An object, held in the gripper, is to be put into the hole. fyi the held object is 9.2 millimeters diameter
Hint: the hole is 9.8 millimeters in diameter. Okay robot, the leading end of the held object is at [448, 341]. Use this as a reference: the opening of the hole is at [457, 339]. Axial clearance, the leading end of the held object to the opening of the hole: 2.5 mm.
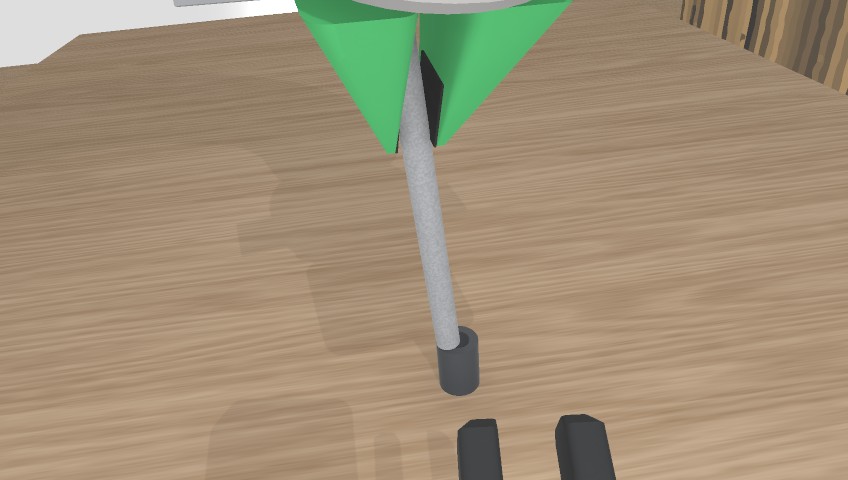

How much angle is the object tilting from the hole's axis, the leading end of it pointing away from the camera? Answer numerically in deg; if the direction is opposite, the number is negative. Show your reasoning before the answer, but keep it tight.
If it were straight, the object would be seen about 48° from end-on
It's seen about 44° from end-on
Its back end leans 48 - 44 = 4° nearer to the camera, so its leading end points further from the camera
So: 4
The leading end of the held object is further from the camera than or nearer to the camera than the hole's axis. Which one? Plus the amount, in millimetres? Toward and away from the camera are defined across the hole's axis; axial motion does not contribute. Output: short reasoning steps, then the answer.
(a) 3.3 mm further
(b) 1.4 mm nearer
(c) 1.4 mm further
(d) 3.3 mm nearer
Leading end at [448, 341], hole at [457, 339]
Gap along the axis ≈ 2.5 mm
Pushed straight in, it lands at [448, 346]
Its miss has a component of 5.8 px nearer to the camera
Scale that way ≈ 1.74 px/mm
Offset = 5.8 / 1.74 = 3.3 mm
So: d
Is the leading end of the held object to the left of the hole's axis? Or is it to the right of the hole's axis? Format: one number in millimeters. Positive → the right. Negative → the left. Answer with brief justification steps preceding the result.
Leading end at [448, 341], hole at [457, 339]
Gap along the axis ≈ 2.5 mm
Pushed straight in, it lands at [448, 346]
Its miss has a component of 9.0 px to the left
Scale that way ≈ 2.56 px/mm
Offset = 9.0 / 2.56 = 3.5 mm
So: -3.5
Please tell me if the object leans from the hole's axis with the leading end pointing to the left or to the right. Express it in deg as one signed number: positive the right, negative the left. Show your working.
Leading end at [448, 341]
50 mm back along its center line: [431, 238]
If it were straight, that would be at [440, 231]
The difference has a component of 9.2 px to the left
At about 2.93 px/mm, that's 9.2 / 2.93 = 3.1 mm
Its back end leans asin(3.1 / 50) = 4° that way, so its leading end points to the right
So: 4
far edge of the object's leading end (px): [447, 332]
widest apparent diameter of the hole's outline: 25 px
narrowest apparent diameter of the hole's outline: 17 px
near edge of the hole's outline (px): [457, 348]
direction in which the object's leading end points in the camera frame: [0.14, 0.79, 0.59]
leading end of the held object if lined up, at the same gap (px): [456, 334]
